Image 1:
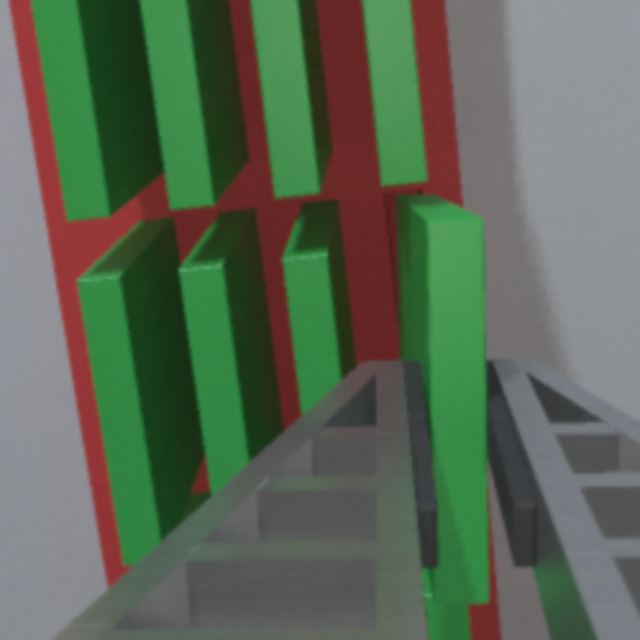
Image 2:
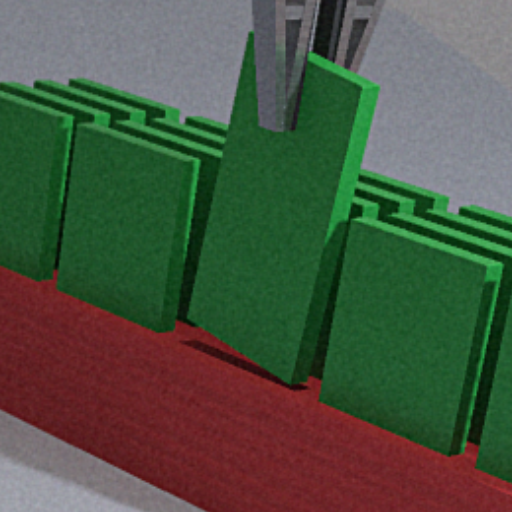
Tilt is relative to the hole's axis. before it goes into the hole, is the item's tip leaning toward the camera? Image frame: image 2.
no
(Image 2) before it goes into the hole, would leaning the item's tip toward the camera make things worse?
no
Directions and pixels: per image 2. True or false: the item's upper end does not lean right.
false
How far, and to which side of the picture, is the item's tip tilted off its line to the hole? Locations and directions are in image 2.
3° to the left
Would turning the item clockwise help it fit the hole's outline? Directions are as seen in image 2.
No.
